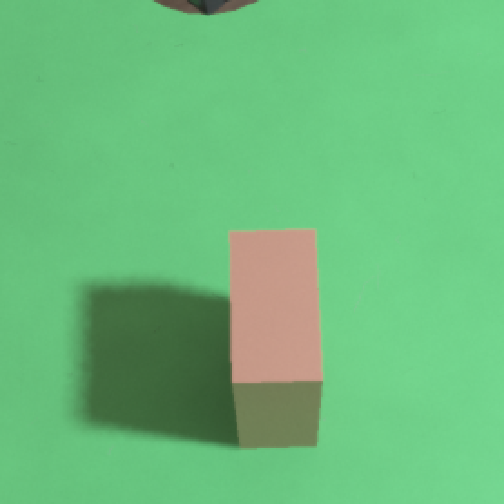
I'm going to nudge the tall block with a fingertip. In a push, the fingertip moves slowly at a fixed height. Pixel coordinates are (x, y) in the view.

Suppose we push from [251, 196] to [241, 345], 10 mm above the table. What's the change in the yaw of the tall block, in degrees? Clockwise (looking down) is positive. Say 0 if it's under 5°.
-26
